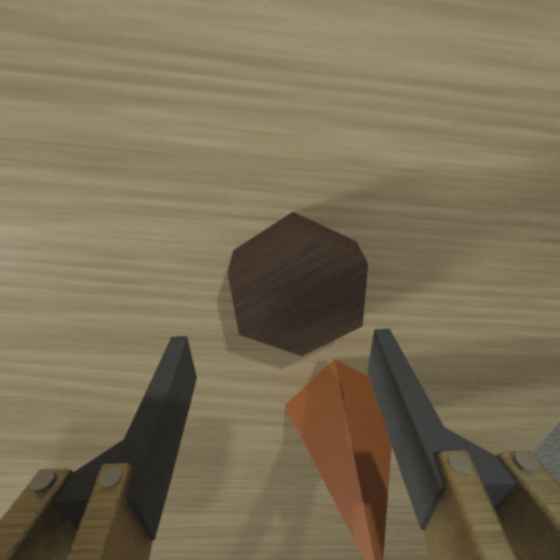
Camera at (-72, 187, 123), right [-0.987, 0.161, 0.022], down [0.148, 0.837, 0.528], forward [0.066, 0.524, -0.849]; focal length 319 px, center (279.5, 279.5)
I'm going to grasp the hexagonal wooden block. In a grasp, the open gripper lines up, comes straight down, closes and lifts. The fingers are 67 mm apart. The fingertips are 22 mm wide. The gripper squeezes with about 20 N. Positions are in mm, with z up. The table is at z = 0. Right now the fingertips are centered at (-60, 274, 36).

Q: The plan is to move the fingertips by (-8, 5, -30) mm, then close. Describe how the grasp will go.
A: It's held firmly, and lifts cleanly.

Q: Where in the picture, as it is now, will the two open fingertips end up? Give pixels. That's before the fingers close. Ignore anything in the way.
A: (226, 315) and (371, 310)

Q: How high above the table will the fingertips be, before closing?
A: 6 mm
